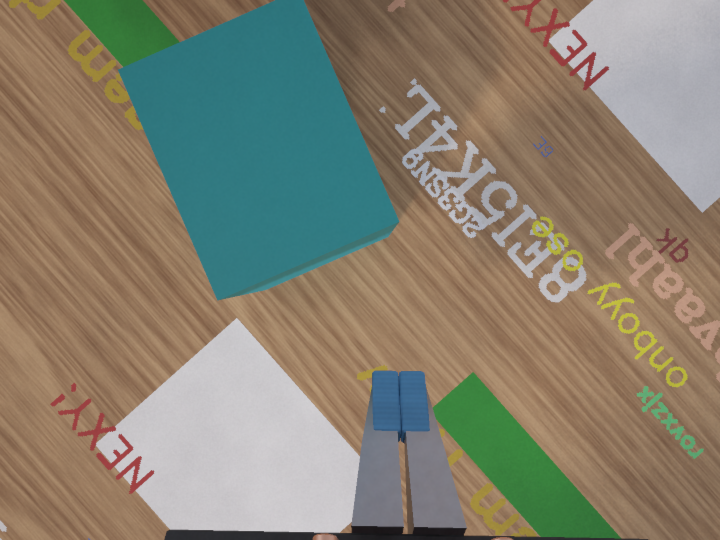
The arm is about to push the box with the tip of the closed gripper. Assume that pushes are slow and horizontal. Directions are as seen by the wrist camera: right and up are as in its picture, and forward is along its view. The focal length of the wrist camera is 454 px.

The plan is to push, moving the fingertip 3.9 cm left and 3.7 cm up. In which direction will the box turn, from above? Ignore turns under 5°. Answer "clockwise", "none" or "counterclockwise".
clockwise
